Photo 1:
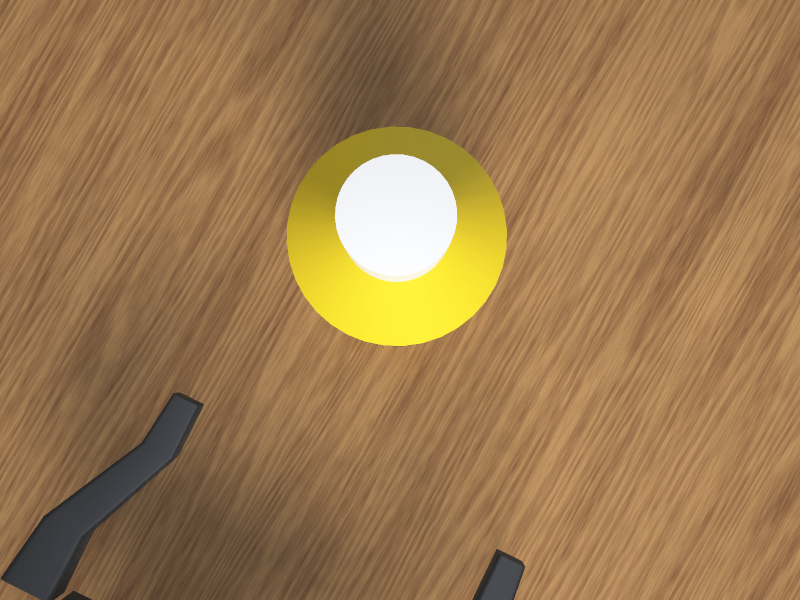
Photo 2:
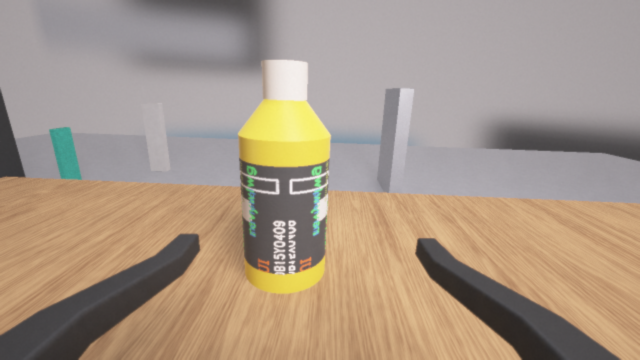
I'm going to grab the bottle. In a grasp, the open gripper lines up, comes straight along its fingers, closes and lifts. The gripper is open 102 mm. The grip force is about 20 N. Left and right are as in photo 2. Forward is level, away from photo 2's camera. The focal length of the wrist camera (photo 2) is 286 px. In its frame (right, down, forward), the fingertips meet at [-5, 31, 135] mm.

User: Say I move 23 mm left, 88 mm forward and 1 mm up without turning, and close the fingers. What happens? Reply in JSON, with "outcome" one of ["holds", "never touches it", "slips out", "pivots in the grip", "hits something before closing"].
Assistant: {"outcome": "holds"}

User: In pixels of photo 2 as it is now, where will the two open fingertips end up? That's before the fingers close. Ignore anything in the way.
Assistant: [216, 182] and [350, 185]

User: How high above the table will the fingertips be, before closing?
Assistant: 61 mm
